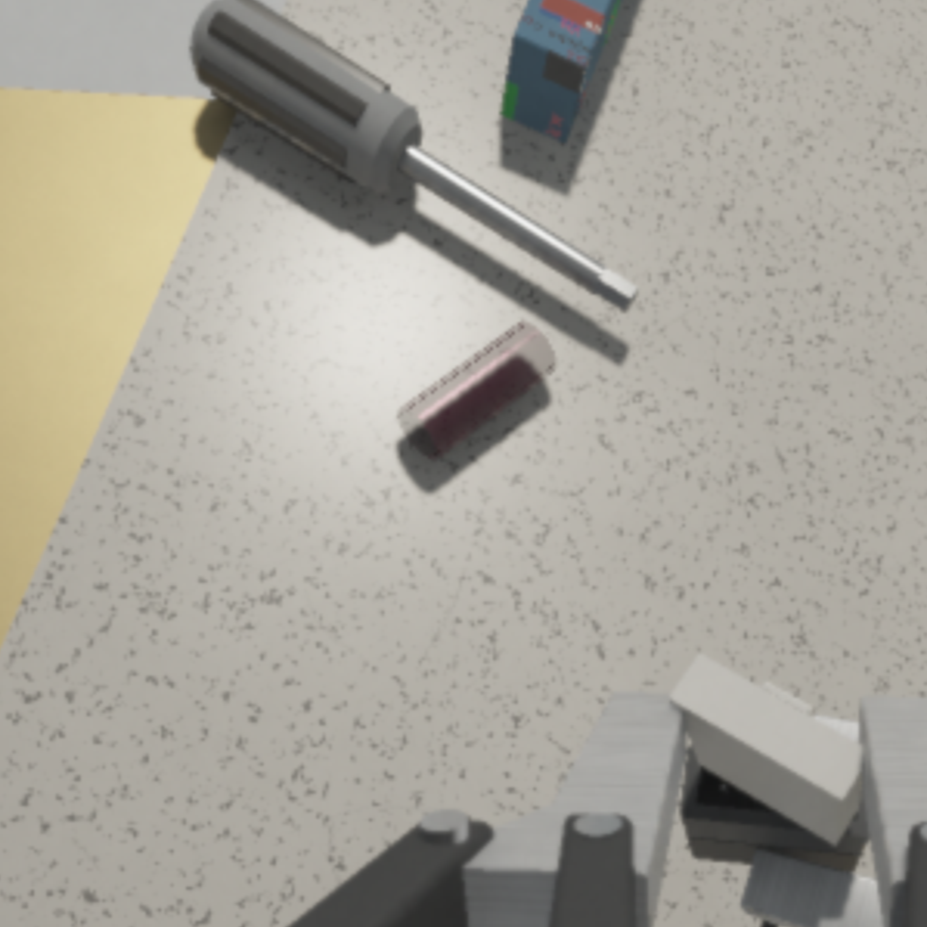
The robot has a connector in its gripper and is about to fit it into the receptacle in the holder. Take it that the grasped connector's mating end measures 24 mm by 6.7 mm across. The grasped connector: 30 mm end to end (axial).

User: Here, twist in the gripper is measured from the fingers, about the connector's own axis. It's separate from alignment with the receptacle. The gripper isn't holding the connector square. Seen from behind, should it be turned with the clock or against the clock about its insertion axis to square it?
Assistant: It should be turned against the clock.

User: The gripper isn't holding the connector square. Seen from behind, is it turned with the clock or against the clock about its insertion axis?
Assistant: It's turned with the clock.

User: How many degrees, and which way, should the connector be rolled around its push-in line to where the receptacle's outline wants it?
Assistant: 26° counterclockwise.

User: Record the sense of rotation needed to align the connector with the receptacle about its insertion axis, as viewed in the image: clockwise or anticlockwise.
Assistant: anticlockwise

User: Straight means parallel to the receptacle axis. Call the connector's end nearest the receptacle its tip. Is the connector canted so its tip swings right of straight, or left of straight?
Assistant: Right

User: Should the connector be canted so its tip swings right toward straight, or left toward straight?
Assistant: Left

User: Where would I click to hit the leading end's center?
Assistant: (777,785)

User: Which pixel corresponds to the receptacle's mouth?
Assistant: (778,789)

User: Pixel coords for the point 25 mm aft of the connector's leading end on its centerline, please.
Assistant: (770,735)

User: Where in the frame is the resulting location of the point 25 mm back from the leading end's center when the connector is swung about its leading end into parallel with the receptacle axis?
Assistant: (780,736)
